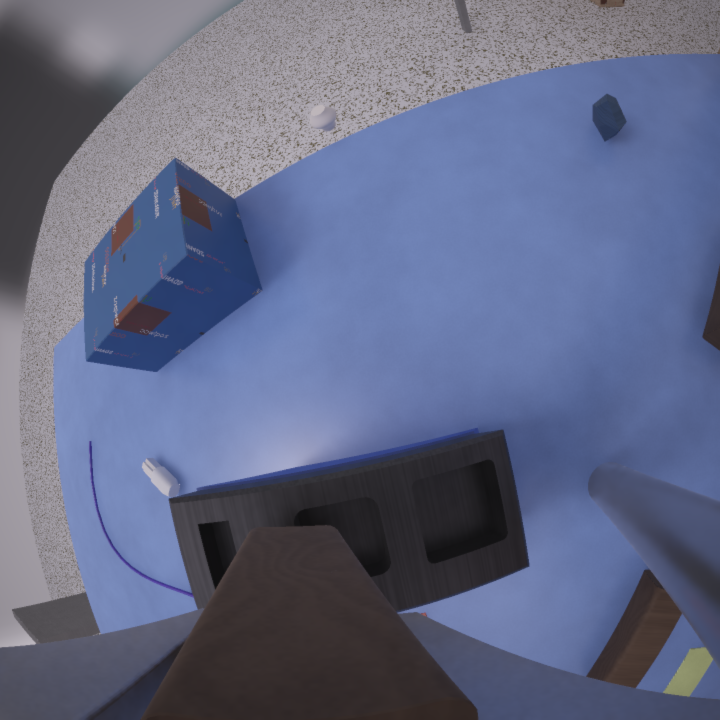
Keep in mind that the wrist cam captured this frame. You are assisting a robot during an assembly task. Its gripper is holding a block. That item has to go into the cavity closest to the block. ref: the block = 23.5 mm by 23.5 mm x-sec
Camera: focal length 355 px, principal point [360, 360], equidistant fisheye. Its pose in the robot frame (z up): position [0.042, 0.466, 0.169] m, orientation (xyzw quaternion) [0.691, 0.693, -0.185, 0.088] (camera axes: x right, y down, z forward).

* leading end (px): [296, 570]
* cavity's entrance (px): [342, 543]
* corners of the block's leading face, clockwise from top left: [246, 526], [339, 524], [345, 607], [254, 611]
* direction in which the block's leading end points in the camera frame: [-0.19, 0.27, 0.94]
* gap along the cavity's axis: 13.5 mm
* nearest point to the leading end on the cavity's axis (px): [344, 557]
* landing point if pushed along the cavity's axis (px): [300, 555]
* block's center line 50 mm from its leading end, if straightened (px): [258, 687]
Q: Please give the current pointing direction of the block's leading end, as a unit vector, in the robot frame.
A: [0.15, -0.54, -0.83]
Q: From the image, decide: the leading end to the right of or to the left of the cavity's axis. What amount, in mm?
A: left, 11.6 mm
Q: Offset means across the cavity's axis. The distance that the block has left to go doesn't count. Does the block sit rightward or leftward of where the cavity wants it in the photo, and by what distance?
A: Leftward, 11.6 mm
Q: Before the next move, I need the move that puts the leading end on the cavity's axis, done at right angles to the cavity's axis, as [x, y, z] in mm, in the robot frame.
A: [-4.1, 10.6, -5.8]
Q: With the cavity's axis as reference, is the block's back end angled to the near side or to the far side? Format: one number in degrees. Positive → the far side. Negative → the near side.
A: -2
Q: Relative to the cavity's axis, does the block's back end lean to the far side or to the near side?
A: near side
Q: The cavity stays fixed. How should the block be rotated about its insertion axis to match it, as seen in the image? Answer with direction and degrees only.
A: counterclockwise 10 degrees
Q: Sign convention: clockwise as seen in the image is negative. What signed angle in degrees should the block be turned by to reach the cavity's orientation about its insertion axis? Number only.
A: 10
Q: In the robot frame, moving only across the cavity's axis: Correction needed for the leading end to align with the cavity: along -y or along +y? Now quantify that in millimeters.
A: +y, 10.6 mm
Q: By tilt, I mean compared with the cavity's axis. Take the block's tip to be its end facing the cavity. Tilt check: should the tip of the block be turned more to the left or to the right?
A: right
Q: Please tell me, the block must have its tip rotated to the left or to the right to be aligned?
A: To the right.
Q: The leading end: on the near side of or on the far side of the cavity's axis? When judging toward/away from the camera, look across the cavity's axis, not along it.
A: far side
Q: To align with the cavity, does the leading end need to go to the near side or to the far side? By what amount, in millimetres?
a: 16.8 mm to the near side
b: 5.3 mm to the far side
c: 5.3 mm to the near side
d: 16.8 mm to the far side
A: c
